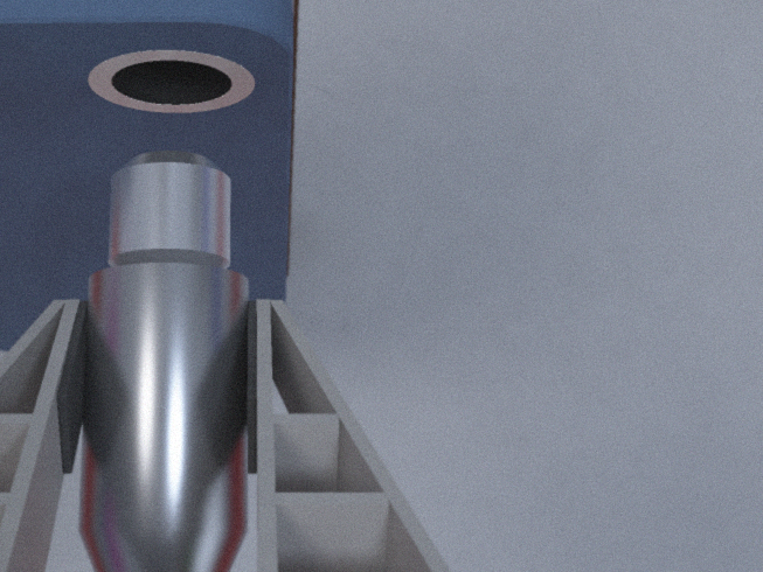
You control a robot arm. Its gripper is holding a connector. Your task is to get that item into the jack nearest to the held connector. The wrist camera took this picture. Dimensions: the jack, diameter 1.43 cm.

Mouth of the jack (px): [171, 83]
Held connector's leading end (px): [171, 163]
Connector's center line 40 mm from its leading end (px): [163, 520]
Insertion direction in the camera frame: [0.00, -0.95, 0.31]
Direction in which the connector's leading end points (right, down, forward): [0.00, -0.95, 0.31]
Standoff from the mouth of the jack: 10 mm
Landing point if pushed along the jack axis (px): [173, 86]
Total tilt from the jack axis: 0.0 deg
